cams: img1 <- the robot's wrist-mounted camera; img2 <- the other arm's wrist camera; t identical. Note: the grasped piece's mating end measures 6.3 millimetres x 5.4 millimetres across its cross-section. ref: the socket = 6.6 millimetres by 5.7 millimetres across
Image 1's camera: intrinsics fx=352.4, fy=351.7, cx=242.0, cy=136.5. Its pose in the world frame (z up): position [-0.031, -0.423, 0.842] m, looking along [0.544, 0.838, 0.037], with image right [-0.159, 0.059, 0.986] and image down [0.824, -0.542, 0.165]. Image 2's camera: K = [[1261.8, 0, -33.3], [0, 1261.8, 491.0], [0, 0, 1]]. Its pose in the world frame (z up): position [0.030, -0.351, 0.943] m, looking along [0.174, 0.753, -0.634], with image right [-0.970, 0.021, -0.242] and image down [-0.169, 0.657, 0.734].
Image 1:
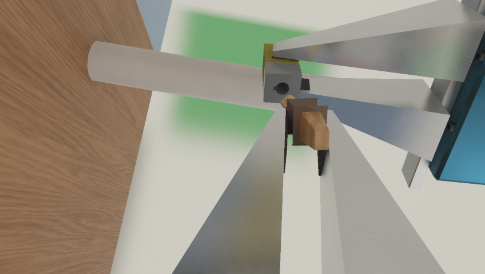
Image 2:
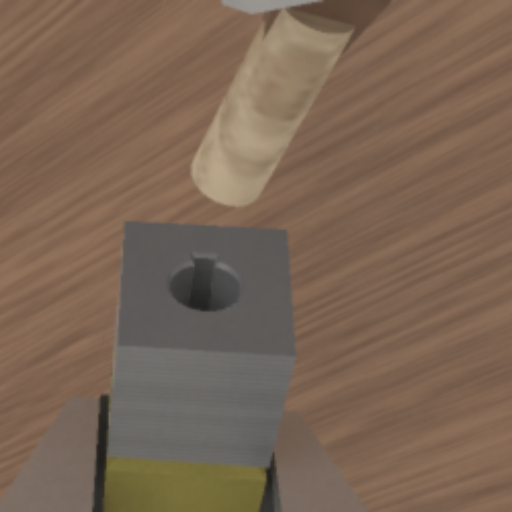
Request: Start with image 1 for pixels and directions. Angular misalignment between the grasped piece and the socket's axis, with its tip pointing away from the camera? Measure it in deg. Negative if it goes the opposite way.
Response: 14
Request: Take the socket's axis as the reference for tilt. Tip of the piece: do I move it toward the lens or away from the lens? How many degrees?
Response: Toward the lens, 14°
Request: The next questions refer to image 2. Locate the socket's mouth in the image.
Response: (205, 284)
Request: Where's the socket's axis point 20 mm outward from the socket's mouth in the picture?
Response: (240, 62)
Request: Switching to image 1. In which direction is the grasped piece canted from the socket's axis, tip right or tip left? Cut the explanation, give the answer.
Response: left
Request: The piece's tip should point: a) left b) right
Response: b
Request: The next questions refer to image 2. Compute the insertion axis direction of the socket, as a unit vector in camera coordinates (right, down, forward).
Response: [0.03, 0.64, 0.77]
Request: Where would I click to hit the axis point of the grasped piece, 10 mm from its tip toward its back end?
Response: (284, 69)
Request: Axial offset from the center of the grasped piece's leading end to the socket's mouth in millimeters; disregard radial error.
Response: 11.8 mm
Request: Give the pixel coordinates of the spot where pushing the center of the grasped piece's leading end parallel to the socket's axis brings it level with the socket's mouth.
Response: (205, 302)
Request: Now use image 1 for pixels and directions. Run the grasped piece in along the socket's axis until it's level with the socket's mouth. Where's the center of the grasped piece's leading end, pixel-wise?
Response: (287, 89)
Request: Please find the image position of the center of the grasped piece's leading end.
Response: (289, 101)
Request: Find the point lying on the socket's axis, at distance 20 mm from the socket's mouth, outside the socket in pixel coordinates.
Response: (285, 111)
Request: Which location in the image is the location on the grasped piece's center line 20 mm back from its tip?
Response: (299, 114)
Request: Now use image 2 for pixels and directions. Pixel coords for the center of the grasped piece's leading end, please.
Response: (224, 180)
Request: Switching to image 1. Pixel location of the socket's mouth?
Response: (282, 88)
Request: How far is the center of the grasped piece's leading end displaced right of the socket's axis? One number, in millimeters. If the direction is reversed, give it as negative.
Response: 2.1
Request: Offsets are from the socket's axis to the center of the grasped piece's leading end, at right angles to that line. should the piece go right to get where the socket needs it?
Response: no
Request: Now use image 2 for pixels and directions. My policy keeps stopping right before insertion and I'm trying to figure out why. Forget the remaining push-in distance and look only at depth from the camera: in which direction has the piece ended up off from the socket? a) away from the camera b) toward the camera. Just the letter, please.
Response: b
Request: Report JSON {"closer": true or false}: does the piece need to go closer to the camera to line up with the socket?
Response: {"closer": false}
